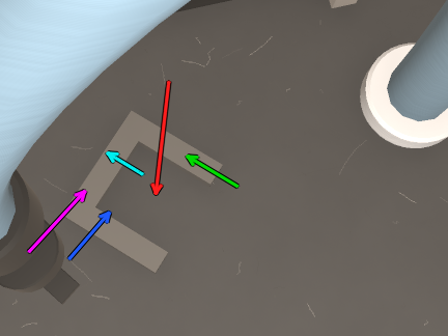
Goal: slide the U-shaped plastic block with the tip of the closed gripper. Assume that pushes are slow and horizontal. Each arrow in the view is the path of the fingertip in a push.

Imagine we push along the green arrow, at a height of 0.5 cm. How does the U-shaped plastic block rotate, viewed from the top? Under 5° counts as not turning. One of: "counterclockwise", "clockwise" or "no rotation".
counterclockwise
